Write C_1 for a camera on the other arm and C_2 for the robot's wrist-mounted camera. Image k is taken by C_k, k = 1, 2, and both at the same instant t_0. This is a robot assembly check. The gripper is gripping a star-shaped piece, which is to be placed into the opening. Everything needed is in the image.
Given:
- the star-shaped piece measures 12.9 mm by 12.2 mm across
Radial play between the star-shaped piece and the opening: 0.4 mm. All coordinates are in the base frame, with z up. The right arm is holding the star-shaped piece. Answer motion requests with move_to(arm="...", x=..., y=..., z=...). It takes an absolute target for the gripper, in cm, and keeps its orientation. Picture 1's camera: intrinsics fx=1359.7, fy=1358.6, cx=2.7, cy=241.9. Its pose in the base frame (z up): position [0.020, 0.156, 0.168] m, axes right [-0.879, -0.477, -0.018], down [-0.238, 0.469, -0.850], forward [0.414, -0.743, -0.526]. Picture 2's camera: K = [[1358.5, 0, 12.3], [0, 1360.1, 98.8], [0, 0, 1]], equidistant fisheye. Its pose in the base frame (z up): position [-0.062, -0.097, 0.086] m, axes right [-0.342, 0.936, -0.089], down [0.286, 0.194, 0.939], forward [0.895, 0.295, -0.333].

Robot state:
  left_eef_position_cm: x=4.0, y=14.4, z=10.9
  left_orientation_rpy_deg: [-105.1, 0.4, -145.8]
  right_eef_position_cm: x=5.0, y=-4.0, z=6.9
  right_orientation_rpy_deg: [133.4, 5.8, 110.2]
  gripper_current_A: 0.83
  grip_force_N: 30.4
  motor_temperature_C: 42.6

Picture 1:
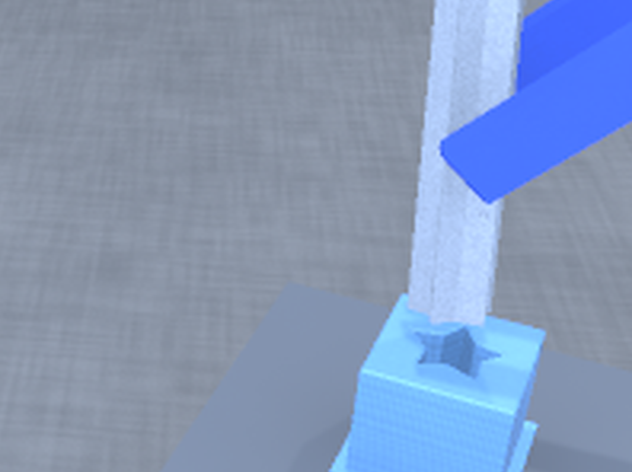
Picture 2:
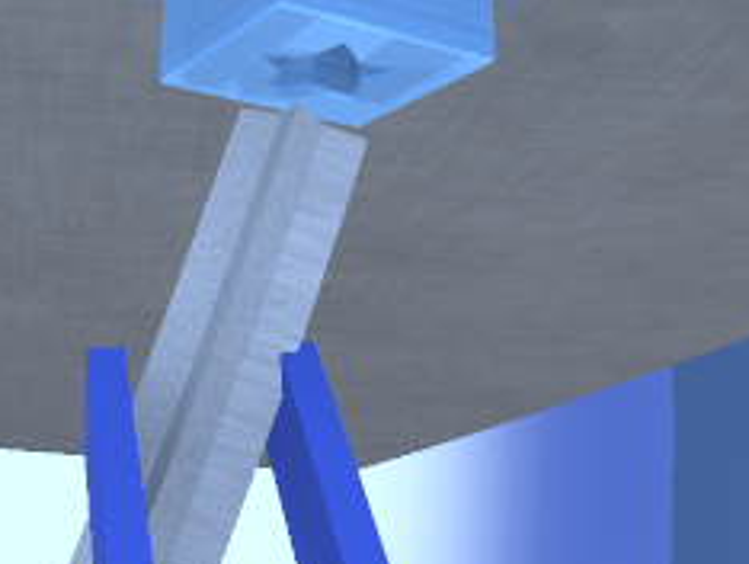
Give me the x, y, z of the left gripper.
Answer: x=4.0, y=14.4, z=10.9

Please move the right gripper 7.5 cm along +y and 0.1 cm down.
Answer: move_to(arm="right", x=5.0, y=3.5, z=6.8)
